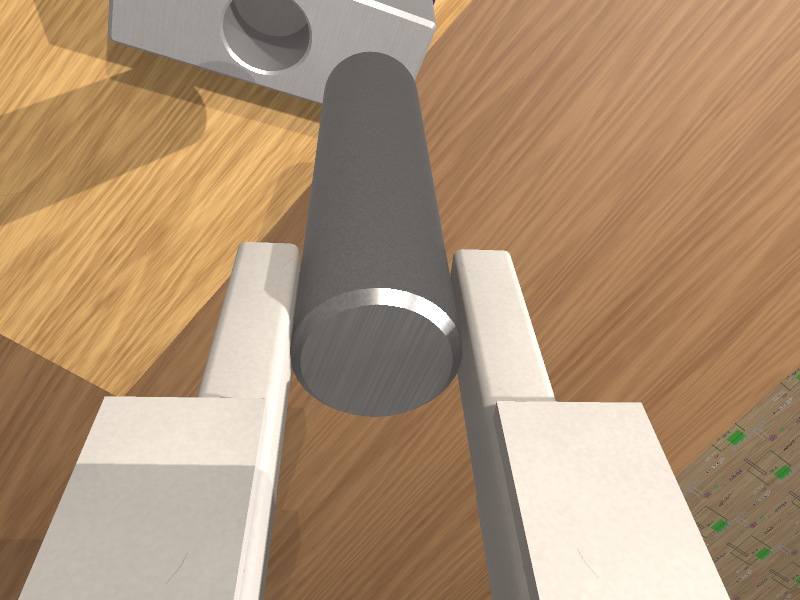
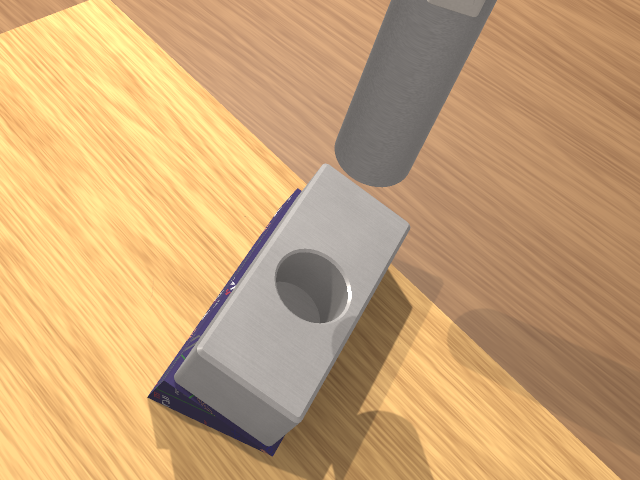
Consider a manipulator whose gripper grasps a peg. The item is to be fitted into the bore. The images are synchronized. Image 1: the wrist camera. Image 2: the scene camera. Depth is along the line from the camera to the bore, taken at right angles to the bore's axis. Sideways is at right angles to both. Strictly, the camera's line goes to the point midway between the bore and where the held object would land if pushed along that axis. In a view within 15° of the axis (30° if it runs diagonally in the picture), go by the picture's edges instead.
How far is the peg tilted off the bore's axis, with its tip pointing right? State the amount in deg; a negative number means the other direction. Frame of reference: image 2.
10
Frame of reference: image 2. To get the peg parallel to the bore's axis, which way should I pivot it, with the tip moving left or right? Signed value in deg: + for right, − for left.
-10
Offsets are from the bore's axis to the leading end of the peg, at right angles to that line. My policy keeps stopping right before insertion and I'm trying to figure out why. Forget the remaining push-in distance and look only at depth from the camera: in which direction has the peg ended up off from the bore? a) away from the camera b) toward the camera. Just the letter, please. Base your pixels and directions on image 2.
a
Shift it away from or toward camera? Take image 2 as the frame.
Toward
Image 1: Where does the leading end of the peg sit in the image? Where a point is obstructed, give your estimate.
(371, 97)
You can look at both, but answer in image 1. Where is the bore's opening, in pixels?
(266, 33)
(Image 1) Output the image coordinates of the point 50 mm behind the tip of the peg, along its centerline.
(372, 163)
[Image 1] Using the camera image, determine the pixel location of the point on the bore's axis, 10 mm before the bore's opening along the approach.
(263, 47)
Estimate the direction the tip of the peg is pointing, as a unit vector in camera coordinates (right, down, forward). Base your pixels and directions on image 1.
[-0.06, -0.60, 0.79]
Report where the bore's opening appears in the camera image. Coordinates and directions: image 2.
(313, 286)
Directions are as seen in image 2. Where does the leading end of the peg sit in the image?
(371, 157)
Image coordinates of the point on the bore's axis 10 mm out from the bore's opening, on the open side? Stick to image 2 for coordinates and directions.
(323, 275)
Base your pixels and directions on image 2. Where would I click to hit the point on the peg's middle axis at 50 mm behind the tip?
(410, 72)
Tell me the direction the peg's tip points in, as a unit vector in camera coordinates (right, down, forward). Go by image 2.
[-0.23, 0.53, 0.82]
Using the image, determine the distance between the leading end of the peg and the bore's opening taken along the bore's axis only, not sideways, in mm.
41.6 mm
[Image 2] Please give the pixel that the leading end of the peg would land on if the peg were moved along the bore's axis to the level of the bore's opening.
(327, 209)
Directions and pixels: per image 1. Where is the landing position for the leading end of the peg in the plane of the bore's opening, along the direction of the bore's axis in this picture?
(370, 36)
